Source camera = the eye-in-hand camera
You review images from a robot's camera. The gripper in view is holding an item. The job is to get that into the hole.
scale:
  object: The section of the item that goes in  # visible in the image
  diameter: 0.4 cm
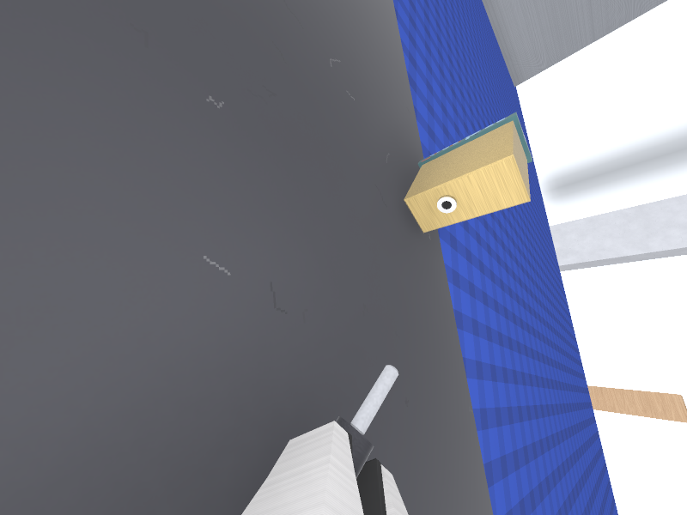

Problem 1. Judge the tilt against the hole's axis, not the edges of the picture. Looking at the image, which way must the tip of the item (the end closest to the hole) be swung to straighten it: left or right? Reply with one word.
left
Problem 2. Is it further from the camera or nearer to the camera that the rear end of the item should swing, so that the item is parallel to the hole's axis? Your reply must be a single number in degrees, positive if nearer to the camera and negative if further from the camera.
7
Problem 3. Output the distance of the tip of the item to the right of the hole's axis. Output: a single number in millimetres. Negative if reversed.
-1
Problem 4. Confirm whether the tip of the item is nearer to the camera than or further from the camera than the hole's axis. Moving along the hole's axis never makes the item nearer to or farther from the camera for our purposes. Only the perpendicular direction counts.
Nearer
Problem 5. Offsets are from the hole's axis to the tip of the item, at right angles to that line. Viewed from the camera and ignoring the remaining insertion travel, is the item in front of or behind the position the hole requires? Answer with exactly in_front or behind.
in_front
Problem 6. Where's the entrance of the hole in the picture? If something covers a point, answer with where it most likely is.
(446, 205)
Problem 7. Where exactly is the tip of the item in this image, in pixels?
(393, 368)
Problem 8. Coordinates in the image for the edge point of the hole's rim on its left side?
(441, 204)
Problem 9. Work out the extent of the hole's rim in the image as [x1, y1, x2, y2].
[441, 200, 451, 209]
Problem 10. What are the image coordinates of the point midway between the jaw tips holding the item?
(343, 454)
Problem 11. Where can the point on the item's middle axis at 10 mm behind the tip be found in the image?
(373, 401)
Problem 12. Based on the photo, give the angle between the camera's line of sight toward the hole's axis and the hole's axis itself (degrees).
32
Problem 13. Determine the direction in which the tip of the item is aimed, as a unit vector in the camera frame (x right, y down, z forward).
[0.60, -0.65, 0.47]
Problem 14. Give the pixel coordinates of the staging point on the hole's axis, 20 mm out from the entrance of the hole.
(439, 228)
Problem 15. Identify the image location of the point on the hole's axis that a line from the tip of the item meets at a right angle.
(394, 370)
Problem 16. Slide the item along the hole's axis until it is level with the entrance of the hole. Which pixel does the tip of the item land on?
(445, 203)
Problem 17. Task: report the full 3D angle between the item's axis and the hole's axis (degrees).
14
